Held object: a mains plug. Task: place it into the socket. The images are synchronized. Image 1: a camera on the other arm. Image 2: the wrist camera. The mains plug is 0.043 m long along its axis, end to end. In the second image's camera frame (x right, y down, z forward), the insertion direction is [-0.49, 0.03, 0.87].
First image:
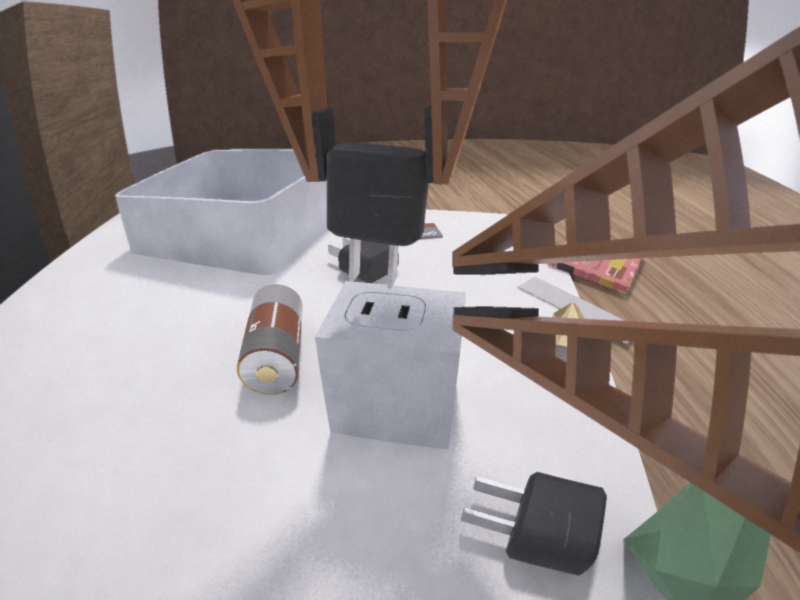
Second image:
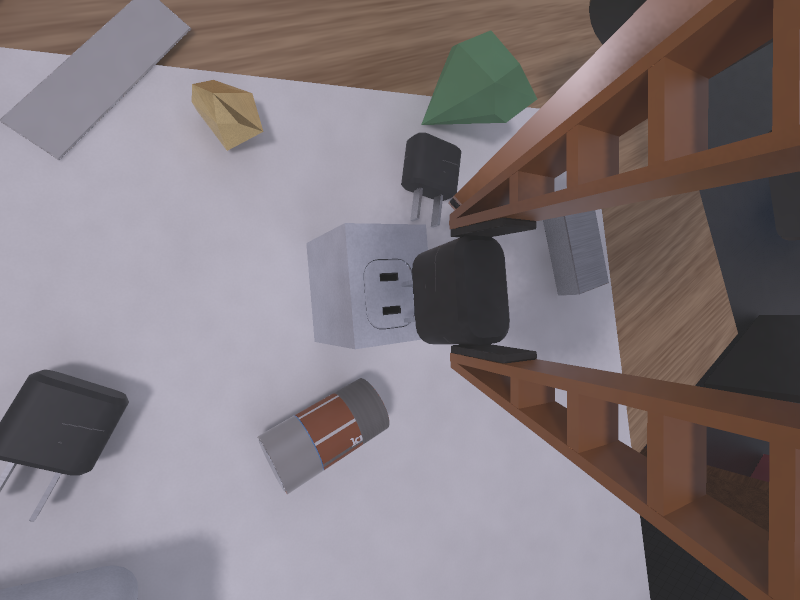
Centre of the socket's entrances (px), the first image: [385, 309]
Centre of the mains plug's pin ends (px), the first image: [372, 281]
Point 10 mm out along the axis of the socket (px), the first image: [385, 284]
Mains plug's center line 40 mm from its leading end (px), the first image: [379, 159]
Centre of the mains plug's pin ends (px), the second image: [410, 302]
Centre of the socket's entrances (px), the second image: [390, 293]
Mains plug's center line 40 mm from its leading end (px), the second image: [479, 289]
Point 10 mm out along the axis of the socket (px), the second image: [403, 292]
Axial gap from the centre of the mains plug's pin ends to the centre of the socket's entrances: 11.8 mm
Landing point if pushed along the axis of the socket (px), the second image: [394, 303]
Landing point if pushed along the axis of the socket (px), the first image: [374, 310]
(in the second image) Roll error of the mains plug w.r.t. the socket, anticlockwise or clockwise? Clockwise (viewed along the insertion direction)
Clockwise
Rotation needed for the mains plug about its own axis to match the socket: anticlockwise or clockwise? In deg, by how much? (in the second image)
Anticlockwise, 3°
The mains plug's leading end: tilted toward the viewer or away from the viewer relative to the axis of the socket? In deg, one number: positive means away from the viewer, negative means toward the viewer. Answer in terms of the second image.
3
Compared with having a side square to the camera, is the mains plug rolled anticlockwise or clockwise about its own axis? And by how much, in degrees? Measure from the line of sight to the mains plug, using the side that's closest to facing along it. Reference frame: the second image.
Clockwise, 8°
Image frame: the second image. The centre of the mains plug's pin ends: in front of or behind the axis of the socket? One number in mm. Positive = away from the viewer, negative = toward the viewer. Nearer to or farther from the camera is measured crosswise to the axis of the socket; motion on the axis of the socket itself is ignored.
1.3
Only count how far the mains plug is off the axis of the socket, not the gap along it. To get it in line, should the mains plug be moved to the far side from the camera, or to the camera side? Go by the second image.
To the camera side, 1.3 mm.
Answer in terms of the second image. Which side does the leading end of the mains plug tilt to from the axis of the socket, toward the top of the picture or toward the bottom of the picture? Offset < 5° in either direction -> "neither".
neither
